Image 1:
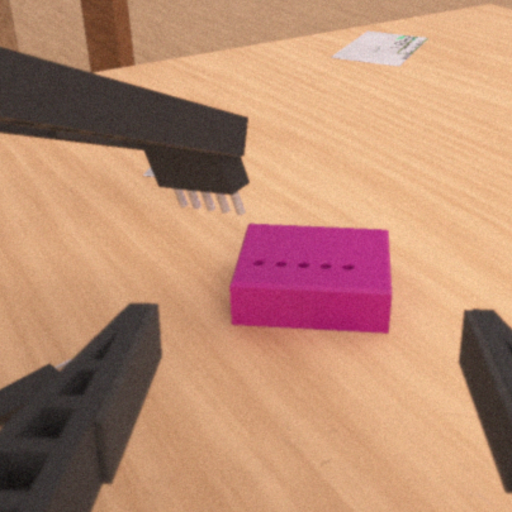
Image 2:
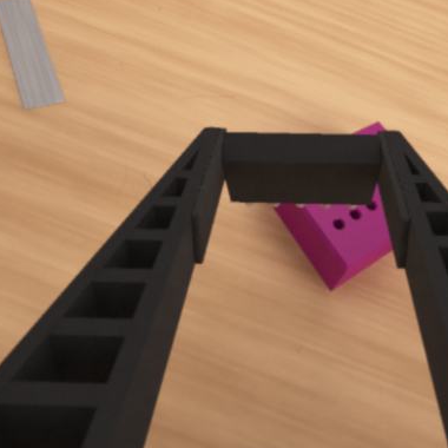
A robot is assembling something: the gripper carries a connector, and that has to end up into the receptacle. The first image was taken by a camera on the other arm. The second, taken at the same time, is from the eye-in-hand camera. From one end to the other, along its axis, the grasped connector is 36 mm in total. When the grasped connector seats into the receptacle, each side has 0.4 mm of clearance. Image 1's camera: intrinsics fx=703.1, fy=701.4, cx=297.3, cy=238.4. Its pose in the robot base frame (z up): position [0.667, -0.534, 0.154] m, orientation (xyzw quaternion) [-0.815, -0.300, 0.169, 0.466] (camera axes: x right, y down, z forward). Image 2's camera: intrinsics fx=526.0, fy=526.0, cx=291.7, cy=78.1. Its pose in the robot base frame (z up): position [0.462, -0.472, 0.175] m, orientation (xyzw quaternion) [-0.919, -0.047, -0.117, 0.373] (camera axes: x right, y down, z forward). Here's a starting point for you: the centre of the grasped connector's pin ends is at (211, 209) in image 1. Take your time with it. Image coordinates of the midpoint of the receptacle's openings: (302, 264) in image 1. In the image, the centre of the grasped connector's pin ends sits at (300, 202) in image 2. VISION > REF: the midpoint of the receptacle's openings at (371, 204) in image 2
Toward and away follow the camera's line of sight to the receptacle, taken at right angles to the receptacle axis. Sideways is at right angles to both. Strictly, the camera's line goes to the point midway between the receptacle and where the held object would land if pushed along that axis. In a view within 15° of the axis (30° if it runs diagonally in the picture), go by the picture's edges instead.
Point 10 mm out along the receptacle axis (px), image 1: (303, 240)
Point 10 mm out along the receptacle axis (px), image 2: (381, 190)
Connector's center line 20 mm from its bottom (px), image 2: (301, 174)
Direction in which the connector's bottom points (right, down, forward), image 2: [0.01, 0.59, 0.81]
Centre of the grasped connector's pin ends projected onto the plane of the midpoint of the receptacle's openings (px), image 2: (287, 228)
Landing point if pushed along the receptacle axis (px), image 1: (214, 249)

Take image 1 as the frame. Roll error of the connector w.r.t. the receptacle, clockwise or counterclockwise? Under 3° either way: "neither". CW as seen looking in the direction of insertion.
Clockwise

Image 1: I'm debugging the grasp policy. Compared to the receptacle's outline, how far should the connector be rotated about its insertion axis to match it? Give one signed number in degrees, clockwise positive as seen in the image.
-36°

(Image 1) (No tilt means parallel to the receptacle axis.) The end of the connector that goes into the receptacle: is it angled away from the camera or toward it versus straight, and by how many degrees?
Toward the camera, 5°

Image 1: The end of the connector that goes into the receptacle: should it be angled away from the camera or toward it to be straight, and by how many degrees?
Away from the camera, 5°

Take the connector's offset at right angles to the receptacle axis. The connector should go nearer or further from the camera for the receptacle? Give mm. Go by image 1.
Nearer, 12 mm.

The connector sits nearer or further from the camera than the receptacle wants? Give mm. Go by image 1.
Further, 12 mm.

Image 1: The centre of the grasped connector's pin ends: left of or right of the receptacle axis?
Left

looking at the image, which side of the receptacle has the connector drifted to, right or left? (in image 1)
left

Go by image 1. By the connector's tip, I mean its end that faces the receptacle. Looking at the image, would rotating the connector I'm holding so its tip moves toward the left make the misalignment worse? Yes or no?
No

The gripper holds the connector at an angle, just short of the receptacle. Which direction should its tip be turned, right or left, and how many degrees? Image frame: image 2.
Left, 9 degrees

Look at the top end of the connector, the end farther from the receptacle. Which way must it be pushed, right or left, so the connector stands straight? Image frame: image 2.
Right
